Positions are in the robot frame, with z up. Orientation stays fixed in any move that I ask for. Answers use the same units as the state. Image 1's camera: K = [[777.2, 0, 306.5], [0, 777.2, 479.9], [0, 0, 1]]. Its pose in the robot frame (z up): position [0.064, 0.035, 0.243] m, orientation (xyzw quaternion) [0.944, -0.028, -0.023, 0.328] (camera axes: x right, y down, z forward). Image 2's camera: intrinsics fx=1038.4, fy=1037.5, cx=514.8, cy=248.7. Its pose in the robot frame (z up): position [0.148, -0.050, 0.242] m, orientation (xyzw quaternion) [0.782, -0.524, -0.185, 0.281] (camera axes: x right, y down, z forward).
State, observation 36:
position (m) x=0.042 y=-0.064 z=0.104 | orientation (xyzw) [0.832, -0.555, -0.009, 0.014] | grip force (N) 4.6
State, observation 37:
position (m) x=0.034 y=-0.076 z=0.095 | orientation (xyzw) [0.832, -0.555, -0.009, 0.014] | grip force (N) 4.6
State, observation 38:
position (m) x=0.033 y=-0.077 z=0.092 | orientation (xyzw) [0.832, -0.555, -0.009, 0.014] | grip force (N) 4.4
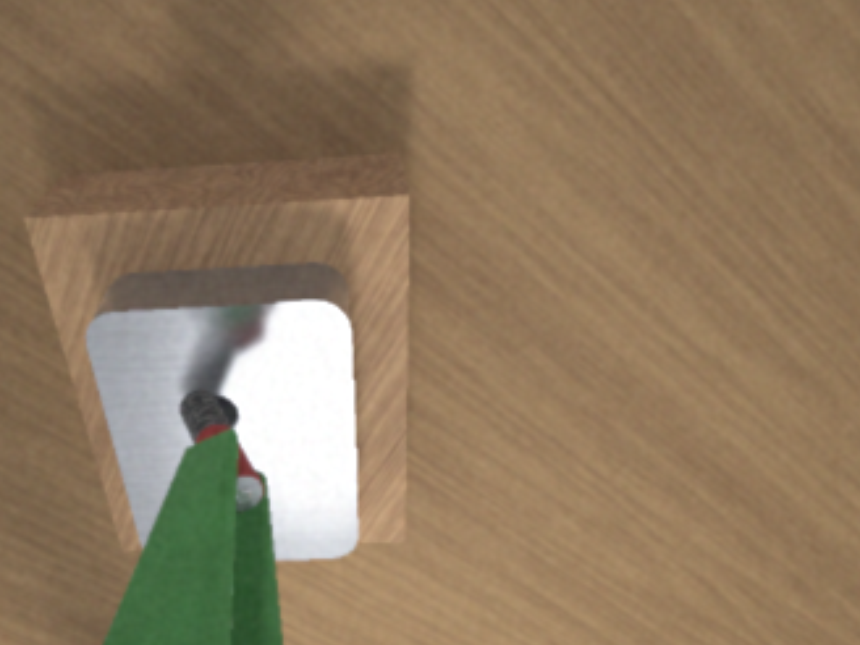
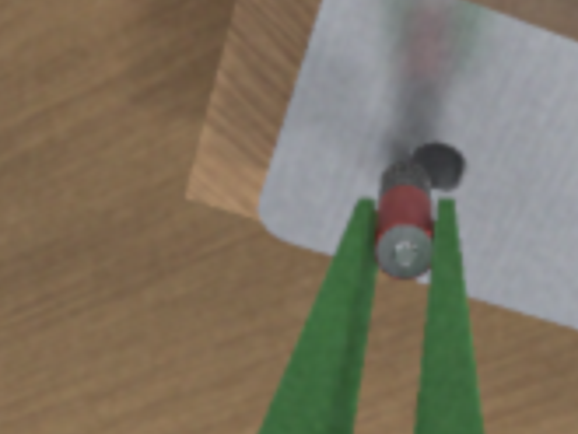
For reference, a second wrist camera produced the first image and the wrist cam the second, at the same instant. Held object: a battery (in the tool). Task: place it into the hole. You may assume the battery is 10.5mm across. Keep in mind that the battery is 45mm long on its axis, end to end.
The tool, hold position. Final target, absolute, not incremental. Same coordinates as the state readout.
x=0.033 y=-0.077 z=0.092
